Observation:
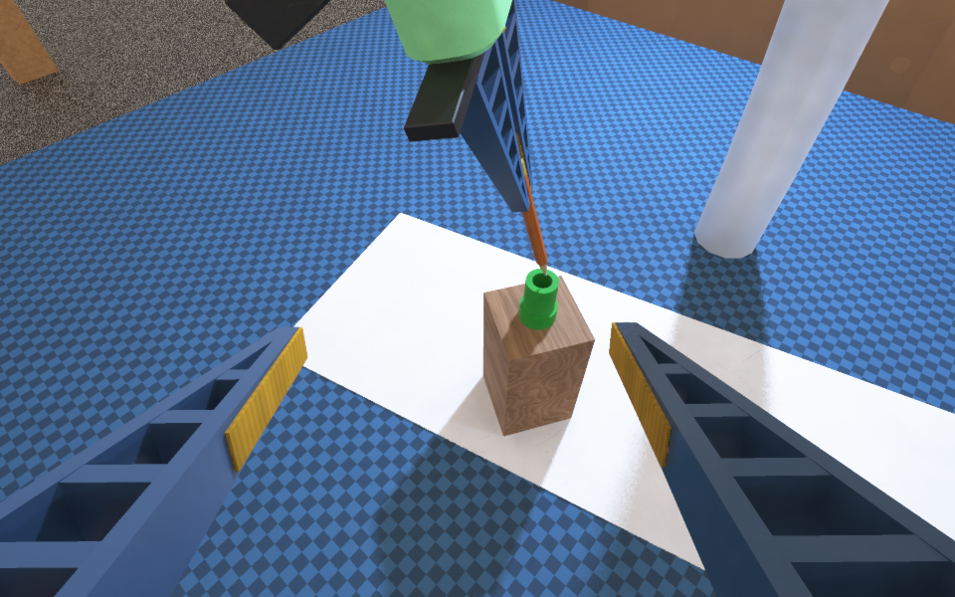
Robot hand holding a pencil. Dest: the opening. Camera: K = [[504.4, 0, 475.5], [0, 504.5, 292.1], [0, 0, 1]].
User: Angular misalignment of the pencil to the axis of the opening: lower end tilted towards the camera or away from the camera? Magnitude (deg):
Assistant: Away, 8 deg
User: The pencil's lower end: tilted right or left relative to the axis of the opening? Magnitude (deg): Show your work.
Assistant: Lower end at [545, 275]
50 mm back along its center line: [531, 220]
If it were straight, that would be at [555, 212]
The difference has a component of 22.2 px left
At about 1.89 px/mm, that's 22.2 / 1.89 = 11.7 mm
Its top leans asin(11.7 / 50) = 14° that way, so its lower end points right
=> Right, 14 deg
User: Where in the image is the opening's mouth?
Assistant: [542, 280]
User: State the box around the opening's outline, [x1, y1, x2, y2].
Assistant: [532, 273, 552, 288]
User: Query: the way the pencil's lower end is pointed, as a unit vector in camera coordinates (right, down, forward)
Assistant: [0.26, 0.55, 0.79]
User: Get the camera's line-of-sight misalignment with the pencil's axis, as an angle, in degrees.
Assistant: 37 deg
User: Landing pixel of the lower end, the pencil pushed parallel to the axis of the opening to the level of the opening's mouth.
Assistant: [544, 281]
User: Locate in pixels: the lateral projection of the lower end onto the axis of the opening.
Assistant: [543, 274]
